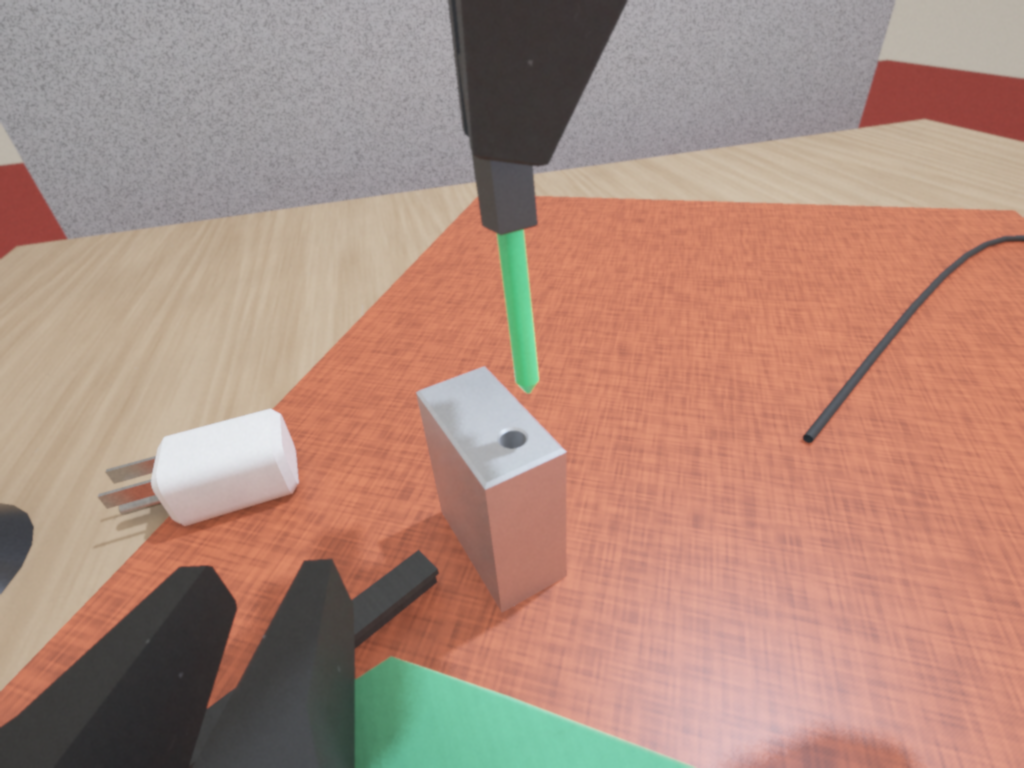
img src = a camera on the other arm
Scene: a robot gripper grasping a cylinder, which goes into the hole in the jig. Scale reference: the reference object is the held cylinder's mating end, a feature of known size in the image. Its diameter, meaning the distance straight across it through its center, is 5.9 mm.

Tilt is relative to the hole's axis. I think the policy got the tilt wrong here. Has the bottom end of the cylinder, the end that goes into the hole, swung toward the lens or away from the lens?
toward
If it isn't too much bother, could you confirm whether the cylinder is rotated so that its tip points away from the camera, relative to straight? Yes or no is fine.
No
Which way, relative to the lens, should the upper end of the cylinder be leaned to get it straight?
Toward the lens
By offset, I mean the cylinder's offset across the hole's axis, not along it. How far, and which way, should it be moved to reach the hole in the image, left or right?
4.9 mm left
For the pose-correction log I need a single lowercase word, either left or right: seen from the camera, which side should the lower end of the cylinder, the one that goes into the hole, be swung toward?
left
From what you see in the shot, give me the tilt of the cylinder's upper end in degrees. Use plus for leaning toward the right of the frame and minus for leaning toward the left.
-3°
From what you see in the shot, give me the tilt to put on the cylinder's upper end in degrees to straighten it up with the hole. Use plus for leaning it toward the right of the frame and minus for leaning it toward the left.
3°
